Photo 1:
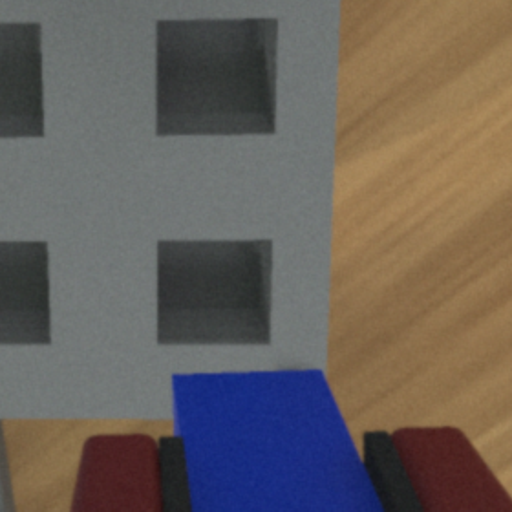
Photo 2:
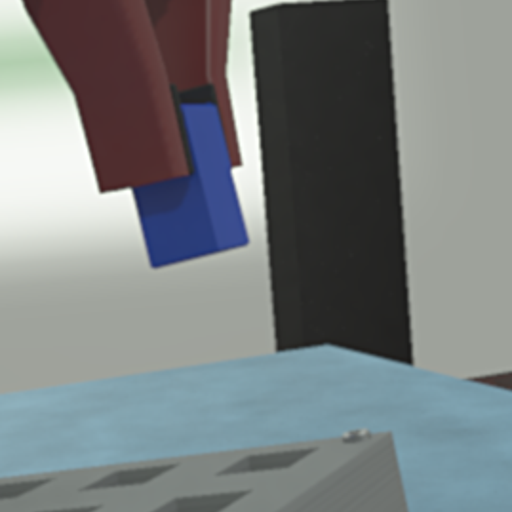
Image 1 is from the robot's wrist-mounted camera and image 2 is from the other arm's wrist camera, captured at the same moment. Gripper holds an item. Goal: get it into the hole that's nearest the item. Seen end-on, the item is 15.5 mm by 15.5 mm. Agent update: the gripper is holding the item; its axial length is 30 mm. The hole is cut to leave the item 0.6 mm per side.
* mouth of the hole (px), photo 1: (214, 293)
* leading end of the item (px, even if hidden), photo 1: (247, 436)
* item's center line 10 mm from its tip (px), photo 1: (261, 491)
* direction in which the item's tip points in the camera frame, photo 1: [0.04, -0.20, 0.98]
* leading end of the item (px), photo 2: (201, 257)
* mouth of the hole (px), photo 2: (266, 461)
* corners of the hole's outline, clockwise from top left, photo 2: (212, 476), (247, 455), (320, 447), (287, 468)
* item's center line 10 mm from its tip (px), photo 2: (189, 209)
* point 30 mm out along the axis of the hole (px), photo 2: (235, 316)
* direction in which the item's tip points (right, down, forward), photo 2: [0.25, 0.97, 0.01]
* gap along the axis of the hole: 43.0 mm
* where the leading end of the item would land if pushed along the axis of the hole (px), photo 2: (246, 464)
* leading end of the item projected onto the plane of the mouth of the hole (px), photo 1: (208, 266)

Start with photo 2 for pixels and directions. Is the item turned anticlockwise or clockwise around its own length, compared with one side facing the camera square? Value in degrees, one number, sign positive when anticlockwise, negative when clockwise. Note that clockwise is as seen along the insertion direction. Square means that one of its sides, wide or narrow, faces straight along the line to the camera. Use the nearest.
-26

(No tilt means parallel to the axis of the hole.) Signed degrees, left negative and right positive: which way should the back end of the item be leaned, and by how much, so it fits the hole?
+2°

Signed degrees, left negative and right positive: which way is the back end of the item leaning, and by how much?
-2°

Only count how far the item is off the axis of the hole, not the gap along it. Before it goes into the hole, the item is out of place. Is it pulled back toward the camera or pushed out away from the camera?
Pushed out

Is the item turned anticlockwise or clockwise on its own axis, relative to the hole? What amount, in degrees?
2 degrees anticlockwise

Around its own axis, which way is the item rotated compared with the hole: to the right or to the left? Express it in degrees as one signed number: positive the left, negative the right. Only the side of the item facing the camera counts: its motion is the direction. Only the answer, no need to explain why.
-2

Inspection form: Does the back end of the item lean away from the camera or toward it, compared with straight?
The back end leans 2° away from the camera.

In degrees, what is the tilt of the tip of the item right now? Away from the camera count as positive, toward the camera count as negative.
-2°

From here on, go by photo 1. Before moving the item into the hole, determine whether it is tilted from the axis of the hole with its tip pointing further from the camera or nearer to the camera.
further

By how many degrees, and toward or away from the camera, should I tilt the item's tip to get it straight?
2 degrees, toward the camera.

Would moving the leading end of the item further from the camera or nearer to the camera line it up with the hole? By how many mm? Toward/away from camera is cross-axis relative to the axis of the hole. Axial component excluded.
4.4 mm further

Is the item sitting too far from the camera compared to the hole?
No
